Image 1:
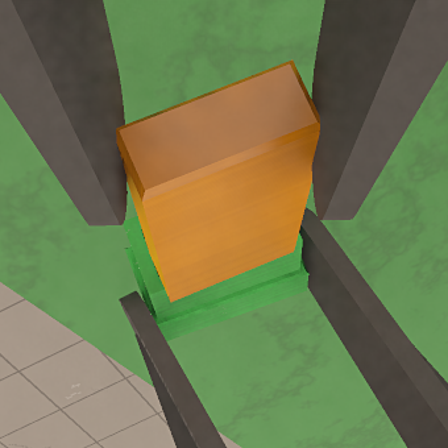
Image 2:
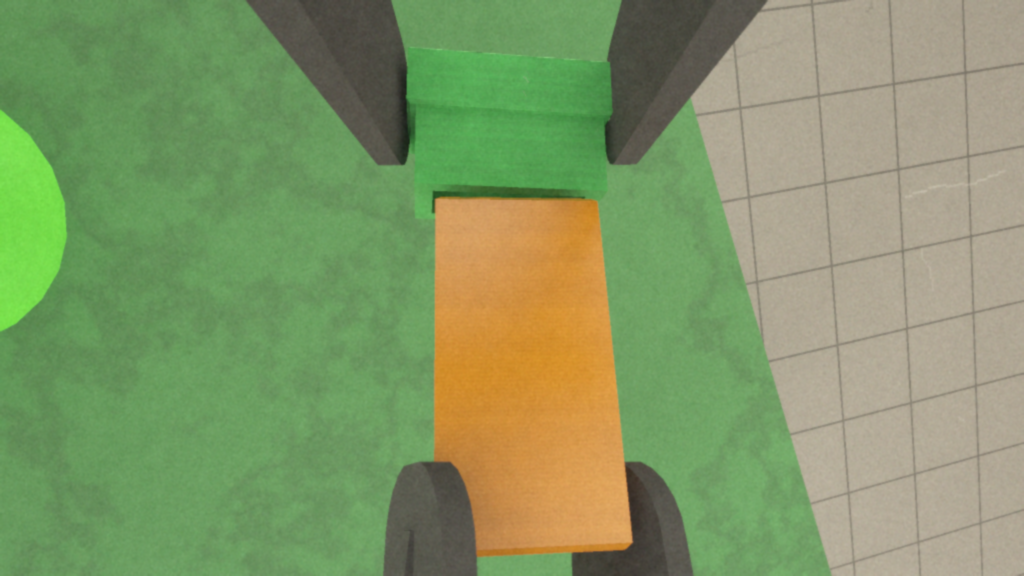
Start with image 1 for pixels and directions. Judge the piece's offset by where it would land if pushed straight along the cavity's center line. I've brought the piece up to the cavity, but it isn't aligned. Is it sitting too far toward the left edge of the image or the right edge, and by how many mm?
The right edge, 1.4 mm

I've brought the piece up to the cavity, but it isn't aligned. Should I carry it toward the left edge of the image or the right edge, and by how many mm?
The left edge, 1.4 mm

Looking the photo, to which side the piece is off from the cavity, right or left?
Right

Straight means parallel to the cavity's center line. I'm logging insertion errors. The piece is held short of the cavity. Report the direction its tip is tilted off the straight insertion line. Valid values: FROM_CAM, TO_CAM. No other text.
FROM_CAM

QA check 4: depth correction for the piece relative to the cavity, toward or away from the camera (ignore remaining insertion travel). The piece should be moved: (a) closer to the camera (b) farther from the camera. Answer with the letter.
b

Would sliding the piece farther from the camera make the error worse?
No

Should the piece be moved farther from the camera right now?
Yes

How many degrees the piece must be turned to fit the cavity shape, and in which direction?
3° clockwise

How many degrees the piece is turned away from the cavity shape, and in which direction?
3° counterclockwise

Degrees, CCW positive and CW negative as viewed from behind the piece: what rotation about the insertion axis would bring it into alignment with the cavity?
-3°

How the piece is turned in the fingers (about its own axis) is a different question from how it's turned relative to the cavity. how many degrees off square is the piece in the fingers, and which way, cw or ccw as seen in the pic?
21° ccw

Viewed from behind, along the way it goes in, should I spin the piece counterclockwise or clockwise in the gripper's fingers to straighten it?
clockwise

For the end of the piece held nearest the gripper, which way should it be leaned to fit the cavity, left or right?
left

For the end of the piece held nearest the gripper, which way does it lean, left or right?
right

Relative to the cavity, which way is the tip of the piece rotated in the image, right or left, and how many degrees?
Left, 2 degrees
